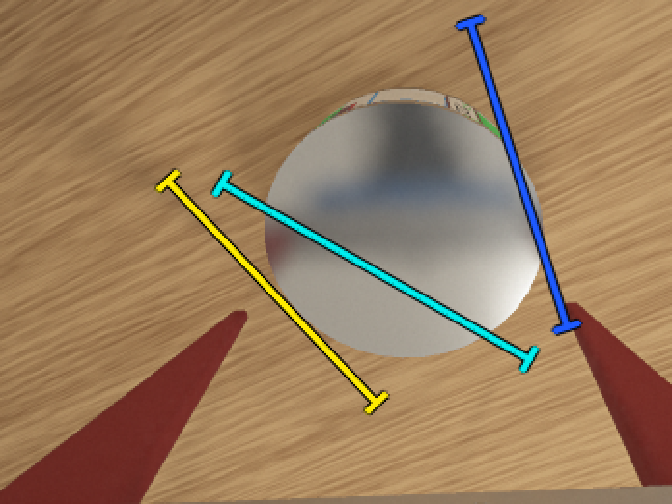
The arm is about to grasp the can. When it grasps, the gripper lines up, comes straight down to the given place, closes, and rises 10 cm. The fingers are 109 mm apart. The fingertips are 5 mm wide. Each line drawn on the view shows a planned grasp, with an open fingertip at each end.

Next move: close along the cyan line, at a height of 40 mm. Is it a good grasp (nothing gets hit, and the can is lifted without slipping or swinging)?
No
